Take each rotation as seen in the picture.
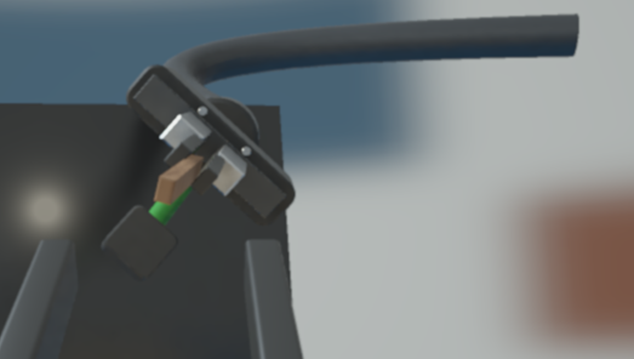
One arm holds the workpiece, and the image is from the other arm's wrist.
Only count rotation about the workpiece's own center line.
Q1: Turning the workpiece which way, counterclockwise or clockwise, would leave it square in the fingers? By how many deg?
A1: clockwise, 29 deg
